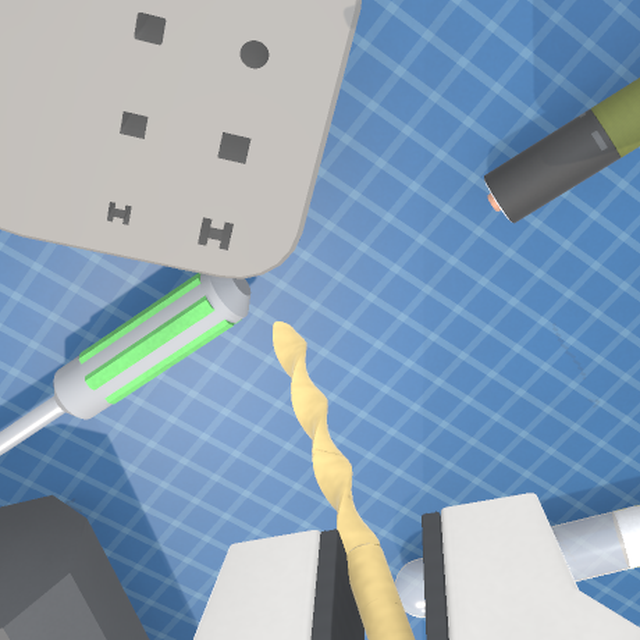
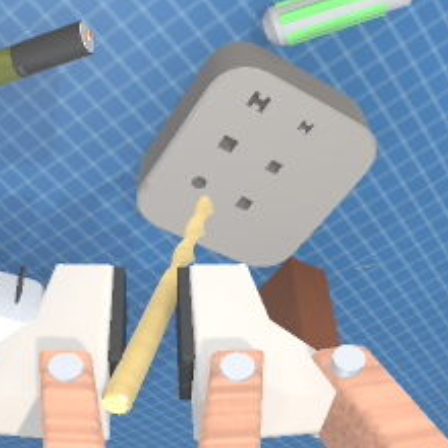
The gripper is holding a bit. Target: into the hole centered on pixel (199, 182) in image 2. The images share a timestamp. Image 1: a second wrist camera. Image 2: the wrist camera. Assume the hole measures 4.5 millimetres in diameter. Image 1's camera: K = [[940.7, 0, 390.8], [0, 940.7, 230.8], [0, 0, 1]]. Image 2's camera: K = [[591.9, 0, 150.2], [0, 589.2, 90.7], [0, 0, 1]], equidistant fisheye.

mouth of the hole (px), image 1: (254, 54)
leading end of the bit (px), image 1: (284, 329)
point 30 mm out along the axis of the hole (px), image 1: (238, 120)
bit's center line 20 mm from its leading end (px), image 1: (324, 445)
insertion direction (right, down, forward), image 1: [-0.06, -0.44, 0.89]
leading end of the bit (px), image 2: (207, 203)
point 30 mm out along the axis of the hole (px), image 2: (199, 251)
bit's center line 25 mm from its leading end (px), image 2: (182, 260)
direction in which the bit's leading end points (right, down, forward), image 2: [0.27, -0.25, 0.93]
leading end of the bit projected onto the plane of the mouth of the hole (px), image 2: (205, 110)
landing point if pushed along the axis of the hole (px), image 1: (294, 198)
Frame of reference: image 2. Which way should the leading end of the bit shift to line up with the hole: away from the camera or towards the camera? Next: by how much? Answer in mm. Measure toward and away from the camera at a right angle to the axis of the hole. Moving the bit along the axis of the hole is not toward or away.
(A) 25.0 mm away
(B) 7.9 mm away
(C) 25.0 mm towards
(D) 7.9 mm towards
A
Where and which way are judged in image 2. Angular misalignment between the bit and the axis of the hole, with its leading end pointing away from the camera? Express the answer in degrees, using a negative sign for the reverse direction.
14
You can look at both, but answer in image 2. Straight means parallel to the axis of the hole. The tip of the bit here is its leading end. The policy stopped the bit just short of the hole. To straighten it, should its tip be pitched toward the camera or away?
Its tip should be pitched toward the camera.
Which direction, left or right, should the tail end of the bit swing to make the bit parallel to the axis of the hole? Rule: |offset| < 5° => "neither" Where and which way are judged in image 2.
right
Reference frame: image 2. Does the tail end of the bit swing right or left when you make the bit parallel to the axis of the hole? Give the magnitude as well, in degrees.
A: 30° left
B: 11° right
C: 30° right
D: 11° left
B
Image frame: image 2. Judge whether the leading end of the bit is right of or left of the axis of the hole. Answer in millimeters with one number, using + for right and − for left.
2.1
